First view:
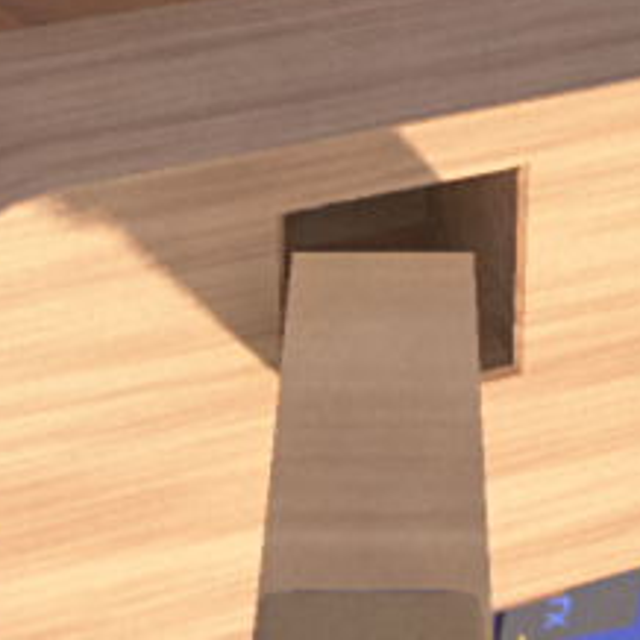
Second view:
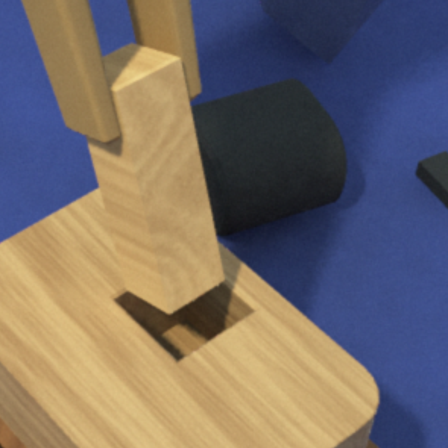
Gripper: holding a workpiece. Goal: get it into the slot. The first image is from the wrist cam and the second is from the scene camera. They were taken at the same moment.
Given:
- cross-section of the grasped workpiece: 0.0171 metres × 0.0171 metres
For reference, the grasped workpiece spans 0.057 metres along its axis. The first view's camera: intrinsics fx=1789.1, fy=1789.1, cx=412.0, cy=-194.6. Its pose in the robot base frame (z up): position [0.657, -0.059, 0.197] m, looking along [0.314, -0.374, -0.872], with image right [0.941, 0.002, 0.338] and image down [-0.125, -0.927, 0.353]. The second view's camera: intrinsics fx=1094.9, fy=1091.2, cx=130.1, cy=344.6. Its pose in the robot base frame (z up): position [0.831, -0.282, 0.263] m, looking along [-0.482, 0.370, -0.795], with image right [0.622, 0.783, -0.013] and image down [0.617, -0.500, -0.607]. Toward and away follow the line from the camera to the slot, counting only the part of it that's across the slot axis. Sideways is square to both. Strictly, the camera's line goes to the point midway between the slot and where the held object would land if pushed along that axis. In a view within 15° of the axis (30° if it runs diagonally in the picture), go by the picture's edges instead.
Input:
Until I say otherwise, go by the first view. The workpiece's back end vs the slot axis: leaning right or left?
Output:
left

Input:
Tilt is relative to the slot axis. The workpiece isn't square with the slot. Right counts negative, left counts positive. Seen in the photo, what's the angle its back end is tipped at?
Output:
18°

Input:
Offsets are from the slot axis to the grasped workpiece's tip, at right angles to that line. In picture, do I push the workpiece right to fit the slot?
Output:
Yes

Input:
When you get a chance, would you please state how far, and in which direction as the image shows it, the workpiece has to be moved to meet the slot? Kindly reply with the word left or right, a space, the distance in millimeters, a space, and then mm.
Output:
right 3.1 mm

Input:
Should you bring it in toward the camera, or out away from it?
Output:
Out away from it

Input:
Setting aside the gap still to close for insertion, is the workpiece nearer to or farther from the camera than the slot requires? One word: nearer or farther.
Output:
nearer

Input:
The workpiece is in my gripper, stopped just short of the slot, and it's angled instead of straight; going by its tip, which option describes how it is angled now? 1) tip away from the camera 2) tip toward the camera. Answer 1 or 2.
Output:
1

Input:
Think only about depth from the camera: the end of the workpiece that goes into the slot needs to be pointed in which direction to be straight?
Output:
Toward the camera
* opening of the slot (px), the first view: (406, 297)
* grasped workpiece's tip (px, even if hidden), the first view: (383, 322)
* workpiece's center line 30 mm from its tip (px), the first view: (378, 557)
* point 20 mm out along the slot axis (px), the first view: (481, 431)
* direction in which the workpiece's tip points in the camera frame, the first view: [0.00, -0.36, 0.93]
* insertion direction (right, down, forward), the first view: [-0.34, -0.35, 0.87]
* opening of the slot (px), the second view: (184, 302)
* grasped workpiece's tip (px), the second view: (175, 286)
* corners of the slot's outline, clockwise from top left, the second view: (113, 297), (189, 250), (255, 308), (177, 359)
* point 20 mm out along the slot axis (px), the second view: (186, 246)
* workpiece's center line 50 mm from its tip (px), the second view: (131, 95)
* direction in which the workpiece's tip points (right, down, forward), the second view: [0.21, 0.79, 0.58]
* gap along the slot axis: 2.9 mm
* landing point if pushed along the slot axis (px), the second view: (175, 294)
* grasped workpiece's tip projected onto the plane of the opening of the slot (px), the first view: (373, 304)

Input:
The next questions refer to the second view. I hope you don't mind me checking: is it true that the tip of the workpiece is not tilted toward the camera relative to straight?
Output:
No
